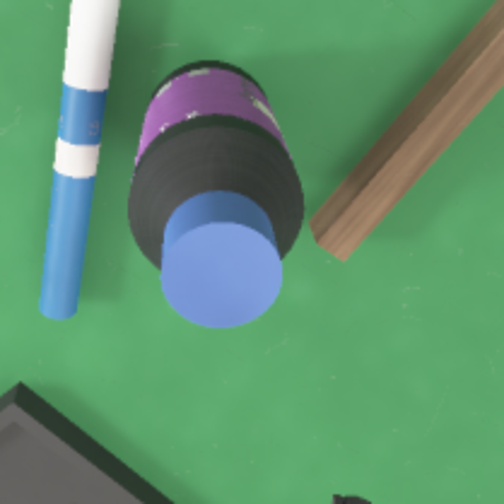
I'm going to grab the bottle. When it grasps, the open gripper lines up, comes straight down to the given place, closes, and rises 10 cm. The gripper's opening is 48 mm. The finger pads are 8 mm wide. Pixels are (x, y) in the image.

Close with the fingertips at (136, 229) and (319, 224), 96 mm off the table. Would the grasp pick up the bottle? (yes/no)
yes
